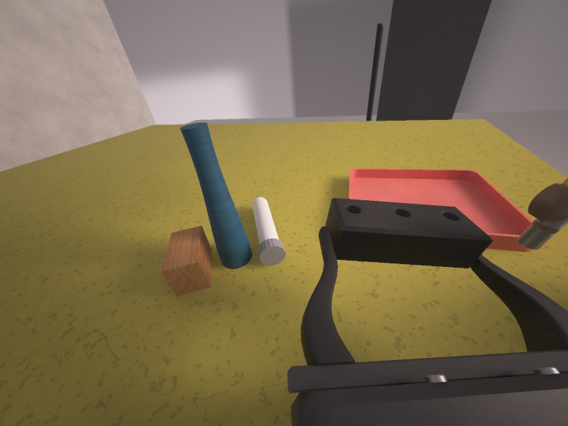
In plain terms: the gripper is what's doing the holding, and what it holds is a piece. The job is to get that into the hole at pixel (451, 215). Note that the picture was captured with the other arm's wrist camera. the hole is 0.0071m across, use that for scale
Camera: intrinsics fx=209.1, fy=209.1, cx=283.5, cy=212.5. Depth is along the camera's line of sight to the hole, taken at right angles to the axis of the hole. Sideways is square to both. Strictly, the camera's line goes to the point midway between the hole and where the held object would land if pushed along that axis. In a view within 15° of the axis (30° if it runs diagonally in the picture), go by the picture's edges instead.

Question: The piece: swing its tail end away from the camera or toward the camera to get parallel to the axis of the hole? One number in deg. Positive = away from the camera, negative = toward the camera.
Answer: 0
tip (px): [527, 243]
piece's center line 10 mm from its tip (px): [547, 224]
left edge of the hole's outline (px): [442, 212]
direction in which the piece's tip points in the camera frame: [-0.07, 0.81, 0.58]
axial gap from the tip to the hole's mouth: 0.1 mm
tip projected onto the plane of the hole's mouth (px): [527, 244]
